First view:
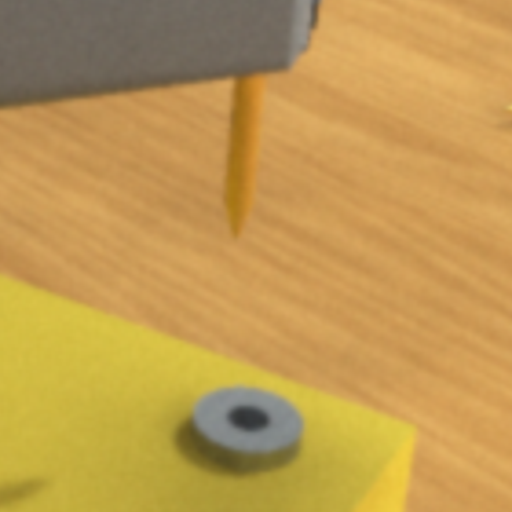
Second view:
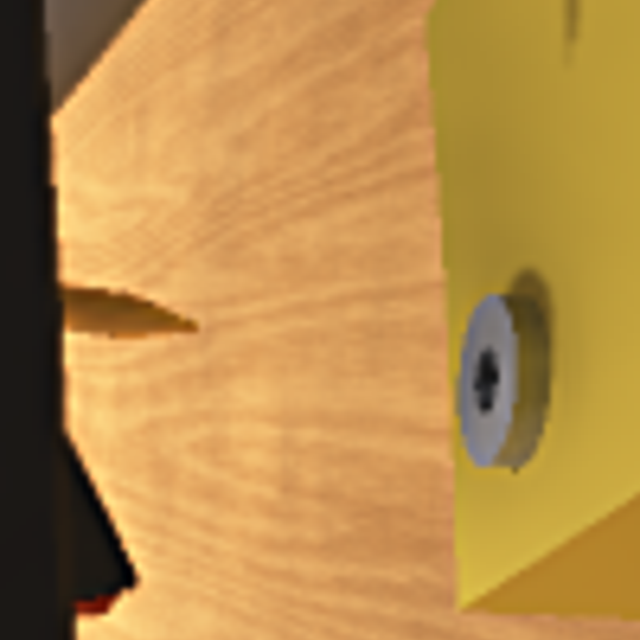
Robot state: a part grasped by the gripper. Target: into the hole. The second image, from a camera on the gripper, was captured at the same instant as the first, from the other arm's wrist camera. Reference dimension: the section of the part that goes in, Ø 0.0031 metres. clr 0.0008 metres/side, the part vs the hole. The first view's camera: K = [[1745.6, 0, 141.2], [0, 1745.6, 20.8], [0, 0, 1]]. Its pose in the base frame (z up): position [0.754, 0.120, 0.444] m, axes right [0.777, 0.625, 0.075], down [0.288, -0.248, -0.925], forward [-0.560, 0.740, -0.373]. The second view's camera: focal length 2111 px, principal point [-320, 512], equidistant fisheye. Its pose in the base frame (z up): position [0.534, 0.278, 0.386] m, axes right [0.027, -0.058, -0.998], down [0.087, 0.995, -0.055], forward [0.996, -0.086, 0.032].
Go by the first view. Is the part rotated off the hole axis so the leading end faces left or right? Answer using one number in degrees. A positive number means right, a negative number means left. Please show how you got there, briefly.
Leading end at [235, 238]
10 mm back along its center line: [242, 155]
If it were straight, that would be at [245, 151]
The difference has a component of 1.6 px left
At about 10.03 px/mm, that's 1.6 / 10.03 = 0.2 mm
Its rear end leans asin(0.2 / 10) = 1° that way, so its leading end points right
Answer: 1
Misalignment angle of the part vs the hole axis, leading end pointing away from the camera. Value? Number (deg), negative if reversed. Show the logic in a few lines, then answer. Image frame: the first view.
If it were straight, the part would be seen about 61° from end-on
It's seen about 56° from end-on
Its rear end leans 61 - 56 = 5° closer to the camera, so its leading end points farther from the camera
Answer: 5
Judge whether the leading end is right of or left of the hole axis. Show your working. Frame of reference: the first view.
Leading end at [235, 238], hole at [248, 418]
Gap along the axis ≈ 21.2 mm
Pushed straight in, it lands at [216, 413]
Its miss has a component of 31.7 px left
Scale that way ≈ 9.4 px/mm
Offset = 31.7 / 9.4 = 3.4 mm
Answer: Left
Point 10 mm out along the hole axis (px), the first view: [257, 337]
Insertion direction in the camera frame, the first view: [-0.07, 0.93, 0.37]
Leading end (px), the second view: [198, 327]
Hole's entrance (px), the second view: [486, 380]
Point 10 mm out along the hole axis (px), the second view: [349, 370]
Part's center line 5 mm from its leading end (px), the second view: [124, 315]
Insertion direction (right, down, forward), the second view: [1.00, 0.06, -0.03]
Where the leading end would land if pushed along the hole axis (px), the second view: [501, 349]
